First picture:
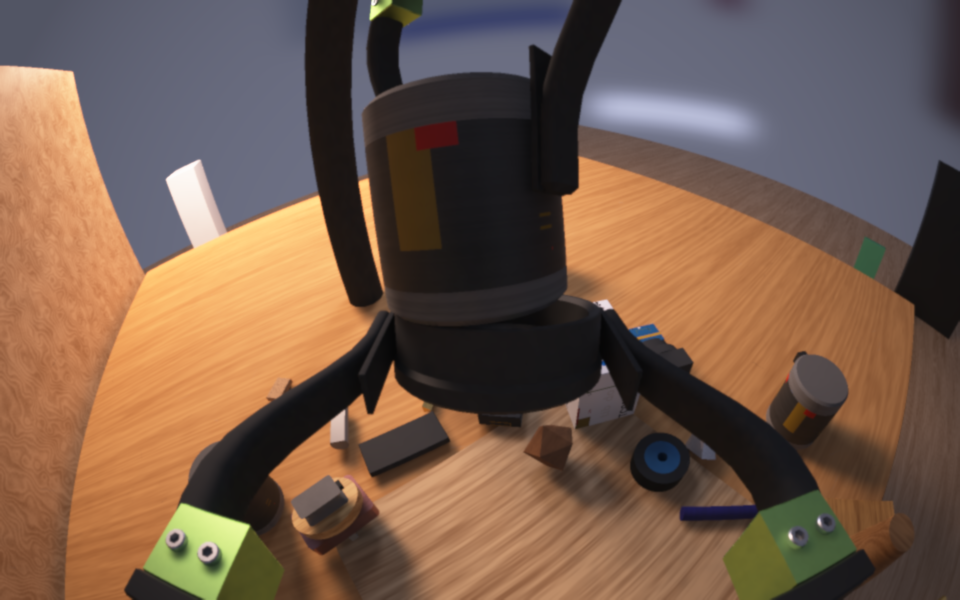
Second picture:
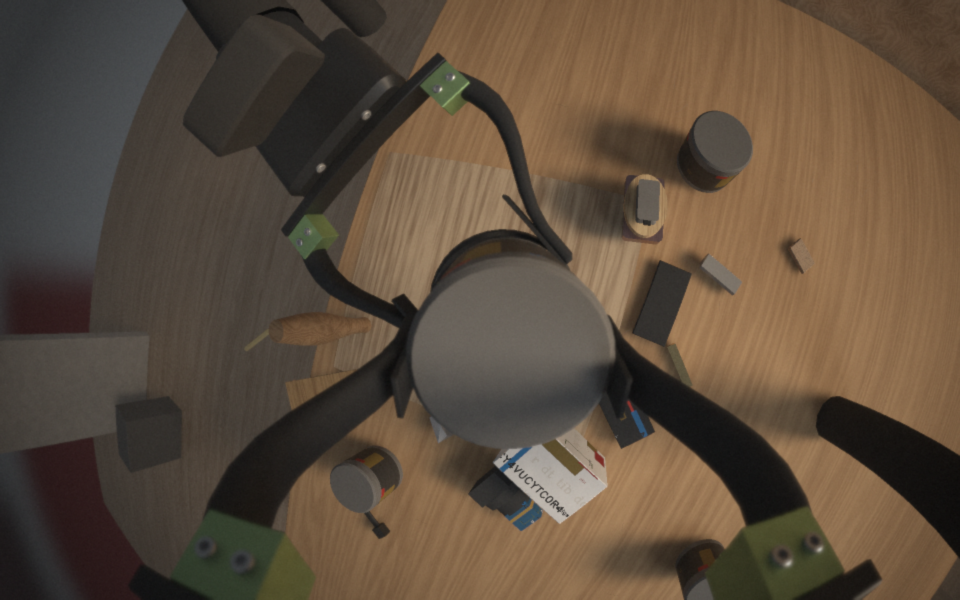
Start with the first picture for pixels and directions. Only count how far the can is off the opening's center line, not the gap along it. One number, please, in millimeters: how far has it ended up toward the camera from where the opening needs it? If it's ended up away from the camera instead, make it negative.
+6 mm

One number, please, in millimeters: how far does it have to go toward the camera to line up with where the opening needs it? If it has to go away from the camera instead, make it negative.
-6 mm

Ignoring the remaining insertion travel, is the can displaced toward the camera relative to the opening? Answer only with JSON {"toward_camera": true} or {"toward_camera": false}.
{"toward_camera": true}

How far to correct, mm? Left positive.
-7 mm

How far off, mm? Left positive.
7 mm

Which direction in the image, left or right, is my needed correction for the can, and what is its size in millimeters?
Right, 7 mm

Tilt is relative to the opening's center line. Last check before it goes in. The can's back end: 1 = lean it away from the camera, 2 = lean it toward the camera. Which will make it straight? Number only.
1

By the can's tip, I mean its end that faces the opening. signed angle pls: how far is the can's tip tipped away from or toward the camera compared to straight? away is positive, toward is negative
+6.3°

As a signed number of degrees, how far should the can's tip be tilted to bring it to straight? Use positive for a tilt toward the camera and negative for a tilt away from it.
+6.3°

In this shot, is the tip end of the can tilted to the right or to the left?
It's tilted to the right.

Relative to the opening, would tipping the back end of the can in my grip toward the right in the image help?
Yes
